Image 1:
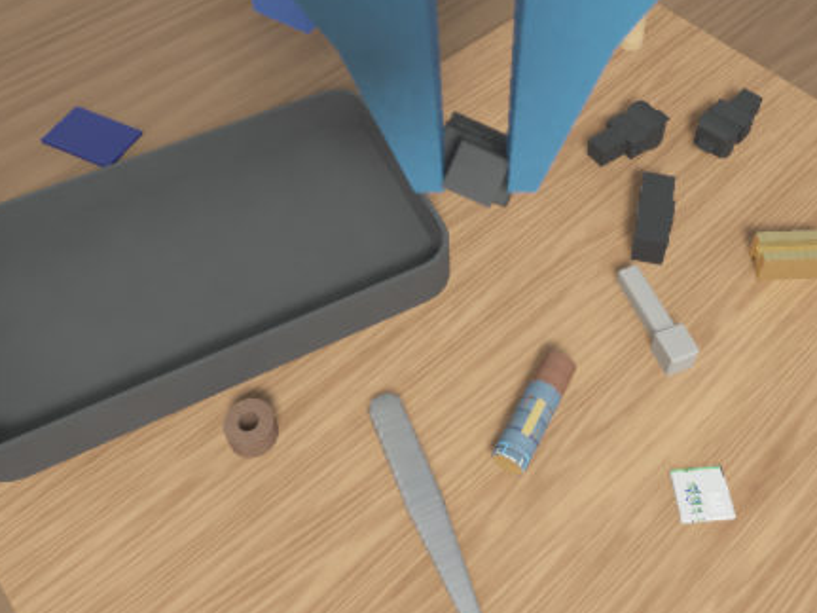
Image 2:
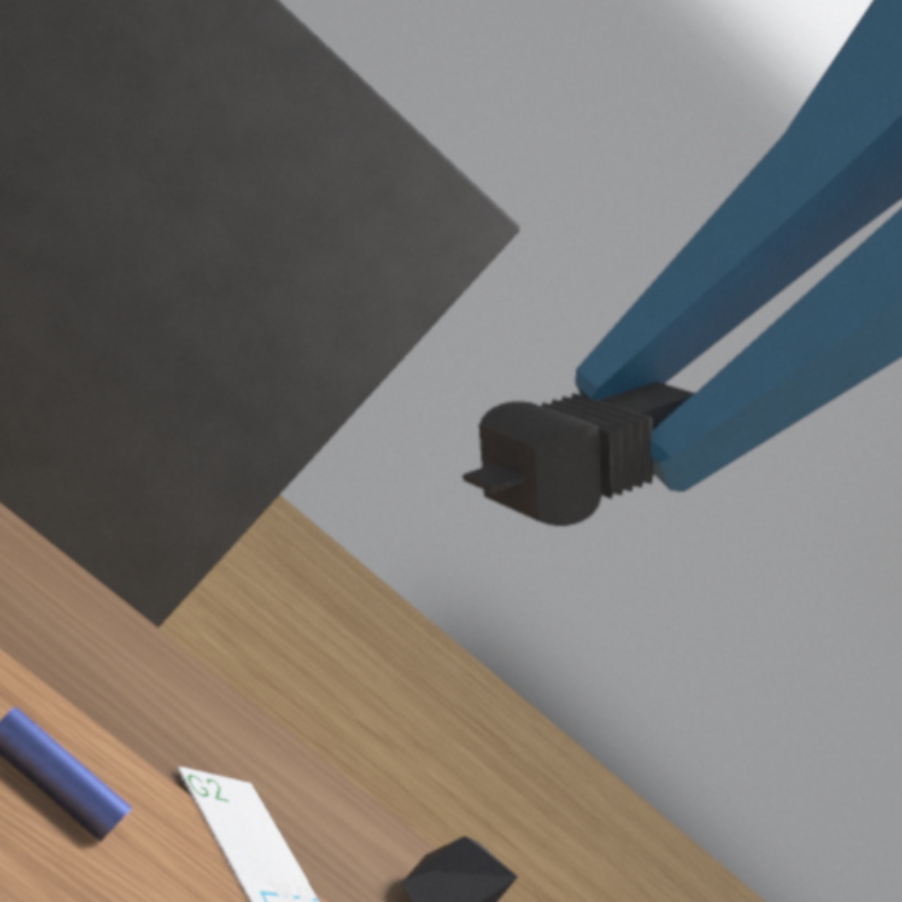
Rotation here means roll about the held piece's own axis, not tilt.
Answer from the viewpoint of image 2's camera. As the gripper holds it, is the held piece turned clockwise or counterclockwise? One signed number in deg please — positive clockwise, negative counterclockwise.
-24
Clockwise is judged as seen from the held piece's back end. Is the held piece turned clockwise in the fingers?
yes
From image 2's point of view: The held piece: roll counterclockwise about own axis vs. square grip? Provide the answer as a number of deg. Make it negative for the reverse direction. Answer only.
24
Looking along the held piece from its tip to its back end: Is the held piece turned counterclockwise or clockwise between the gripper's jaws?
counterclockwise
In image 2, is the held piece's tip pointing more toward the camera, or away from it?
toward
